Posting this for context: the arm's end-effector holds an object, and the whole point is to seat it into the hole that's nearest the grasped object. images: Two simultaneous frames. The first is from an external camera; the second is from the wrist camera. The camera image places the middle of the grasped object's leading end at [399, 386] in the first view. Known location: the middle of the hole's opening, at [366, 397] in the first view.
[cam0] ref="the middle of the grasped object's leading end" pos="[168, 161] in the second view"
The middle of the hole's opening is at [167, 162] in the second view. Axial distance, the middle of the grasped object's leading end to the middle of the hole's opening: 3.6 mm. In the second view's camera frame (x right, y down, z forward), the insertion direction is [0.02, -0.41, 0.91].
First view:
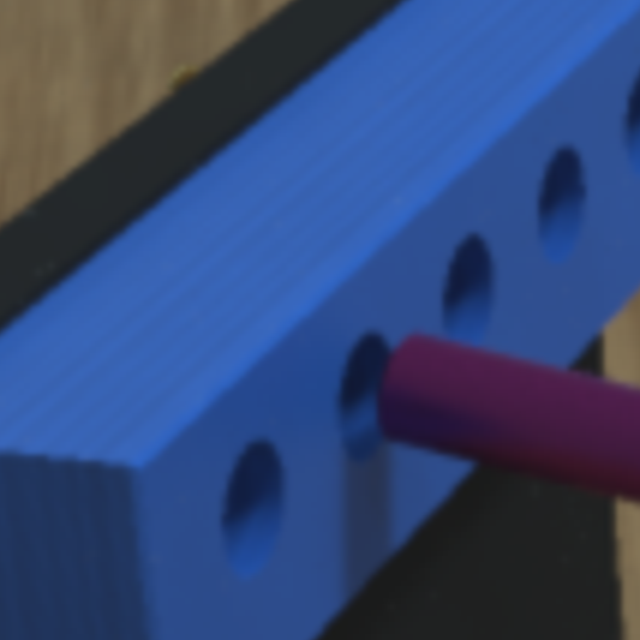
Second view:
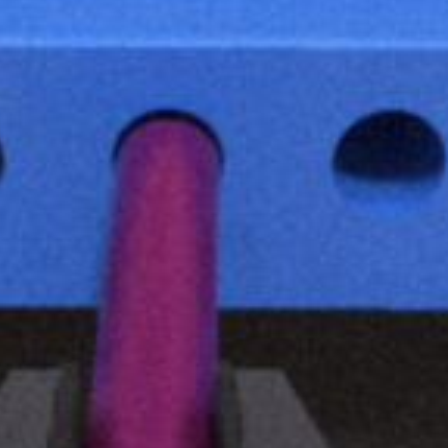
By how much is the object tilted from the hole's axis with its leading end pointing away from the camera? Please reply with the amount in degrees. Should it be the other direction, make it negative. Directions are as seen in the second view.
-8
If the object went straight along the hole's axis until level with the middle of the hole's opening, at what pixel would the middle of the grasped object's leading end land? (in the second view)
[168, 149]
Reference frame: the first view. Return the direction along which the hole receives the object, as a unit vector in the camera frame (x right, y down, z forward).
[-0.97, -0.08, 0.24]
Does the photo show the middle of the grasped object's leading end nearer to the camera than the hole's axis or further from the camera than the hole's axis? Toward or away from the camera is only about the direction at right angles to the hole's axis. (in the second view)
nearer
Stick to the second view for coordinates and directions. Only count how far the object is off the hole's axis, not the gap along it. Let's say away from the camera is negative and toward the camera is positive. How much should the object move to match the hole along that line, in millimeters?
-2 mm
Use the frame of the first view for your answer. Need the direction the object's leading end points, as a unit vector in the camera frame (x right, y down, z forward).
[-0.95, -0.21, 0.21]
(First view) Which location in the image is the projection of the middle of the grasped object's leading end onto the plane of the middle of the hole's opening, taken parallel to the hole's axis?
[365, 382]
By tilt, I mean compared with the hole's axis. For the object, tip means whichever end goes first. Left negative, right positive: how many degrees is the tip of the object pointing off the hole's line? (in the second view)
2°
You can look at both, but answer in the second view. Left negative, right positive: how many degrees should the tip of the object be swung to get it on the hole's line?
-2°
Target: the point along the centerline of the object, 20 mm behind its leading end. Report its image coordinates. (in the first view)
[586, 432]
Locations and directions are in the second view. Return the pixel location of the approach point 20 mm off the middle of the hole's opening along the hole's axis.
[167, 240]
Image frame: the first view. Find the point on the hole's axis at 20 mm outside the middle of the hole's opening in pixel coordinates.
[555, 416]
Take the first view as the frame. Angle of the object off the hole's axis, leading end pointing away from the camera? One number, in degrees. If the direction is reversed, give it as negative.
-2
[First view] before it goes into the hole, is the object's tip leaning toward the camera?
yes
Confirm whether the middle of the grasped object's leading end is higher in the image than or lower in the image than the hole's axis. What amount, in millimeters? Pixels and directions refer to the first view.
higher, 1 mm
